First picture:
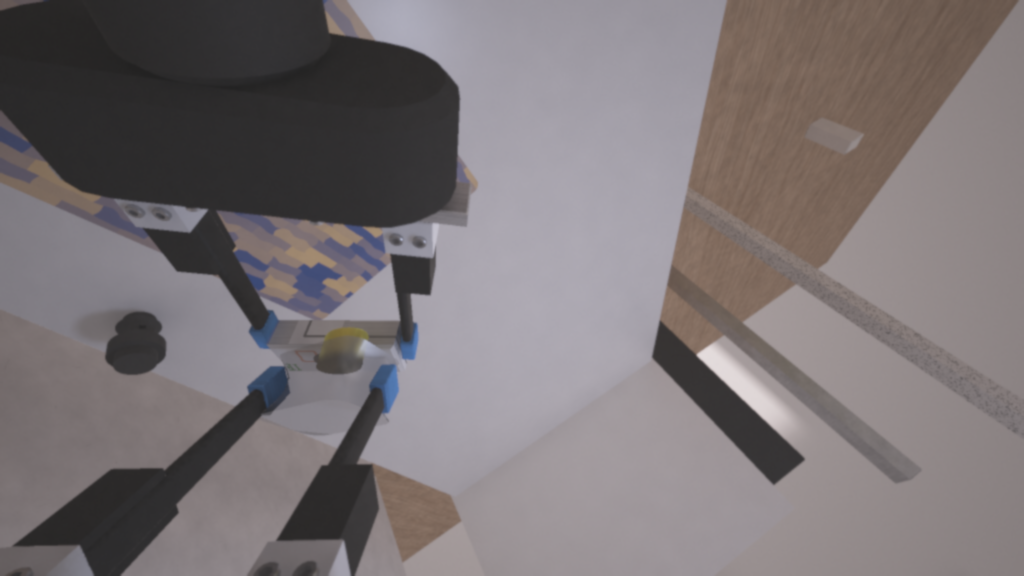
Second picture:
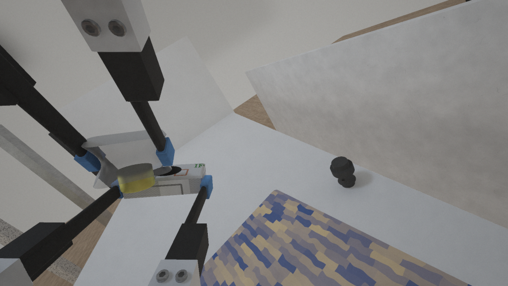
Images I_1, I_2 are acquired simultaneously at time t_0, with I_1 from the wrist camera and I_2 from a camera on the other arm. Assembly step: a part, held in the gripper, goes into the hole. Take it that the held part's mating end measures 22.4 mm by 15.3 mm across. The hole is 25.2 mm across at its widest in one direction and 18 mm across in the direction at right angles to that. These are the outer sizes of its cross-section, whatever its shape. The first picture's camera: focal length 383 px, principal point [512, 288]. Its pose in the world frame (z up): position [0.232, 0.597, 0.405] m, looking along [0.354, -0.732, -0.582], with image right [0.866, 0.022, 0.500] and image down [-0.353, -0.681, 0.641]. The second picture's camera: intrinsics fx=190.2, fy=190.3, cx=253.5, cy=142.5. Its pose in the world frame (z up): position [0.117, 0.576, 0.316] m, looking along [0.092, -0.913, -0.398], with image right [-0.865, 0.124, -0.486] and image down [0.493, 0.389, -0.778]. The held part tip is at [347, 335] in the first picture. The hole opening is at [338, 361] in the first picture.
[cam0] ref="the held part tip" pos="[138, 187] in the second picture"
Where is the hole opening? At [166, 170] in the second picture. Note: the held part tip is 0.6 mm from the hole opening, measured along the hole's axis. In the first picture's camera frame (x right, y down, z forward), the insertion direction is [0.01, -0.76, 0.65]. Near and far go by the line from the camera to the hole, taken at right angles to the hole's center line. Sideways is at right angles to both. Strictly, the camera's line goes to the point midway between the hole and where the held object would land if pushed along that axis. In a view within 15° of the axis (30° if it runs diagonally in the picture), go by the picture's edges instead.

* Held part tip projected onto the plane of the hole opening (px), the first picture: [347, 334]
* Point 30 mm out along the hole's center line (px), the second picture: [161, 138]
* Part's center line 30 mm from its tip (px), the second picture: [130, 148]
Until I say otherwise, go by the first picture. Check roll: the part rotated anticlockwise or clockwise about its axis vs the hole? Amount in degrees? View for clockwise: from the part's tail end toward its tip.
Anticlockwise, 25°
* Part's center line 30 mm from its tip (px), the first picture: [330, 398]
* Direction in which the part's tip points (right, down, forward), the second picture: [0.02, 0.96, 0.28]
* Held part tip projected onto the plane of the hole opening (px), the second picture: [139, 187]
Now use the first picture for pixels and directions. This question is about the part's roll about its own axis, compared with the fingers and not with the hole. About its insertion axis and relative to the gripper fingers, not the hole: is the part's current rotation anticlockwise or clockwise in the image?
anticlockwise
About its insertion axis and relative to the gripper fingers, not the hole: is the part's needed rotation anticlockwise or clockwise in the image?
clockwise
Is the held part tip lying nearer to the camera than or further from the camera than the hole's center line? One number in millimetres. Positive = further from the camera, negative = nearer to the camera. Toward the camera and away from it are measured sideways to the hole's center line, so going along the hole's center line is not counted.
-28.0
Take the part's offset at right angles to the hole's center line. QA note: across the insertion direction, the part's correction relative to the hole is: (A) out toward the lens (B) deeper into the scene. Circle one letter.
B
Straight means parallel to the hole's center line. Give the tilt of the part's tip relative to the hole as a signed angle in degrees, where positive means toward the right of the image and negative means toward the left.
-3°
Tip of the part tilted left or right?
Left
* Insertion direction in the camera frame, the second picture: [-0.01, 0.94, 0.35]
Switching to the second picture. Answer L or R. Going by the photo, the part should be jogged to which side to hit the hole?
R
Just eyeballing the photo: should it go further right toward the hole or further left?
It should go further right.
